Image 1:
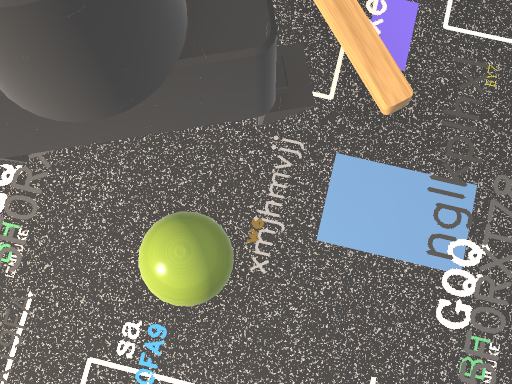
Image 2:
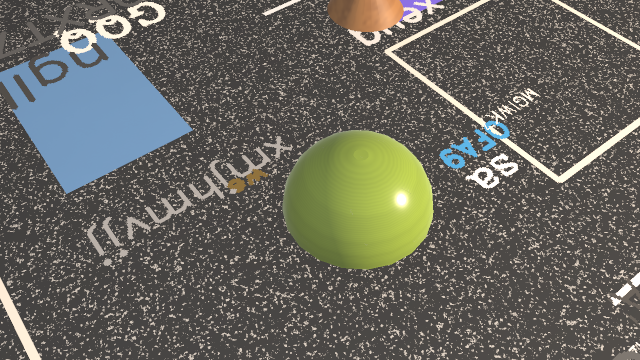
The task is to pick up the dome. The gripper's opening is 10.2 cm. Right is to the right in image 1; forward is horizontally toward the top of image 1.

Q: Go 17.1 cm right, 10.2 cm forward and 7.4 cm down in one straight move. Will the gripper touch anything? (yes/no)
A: no
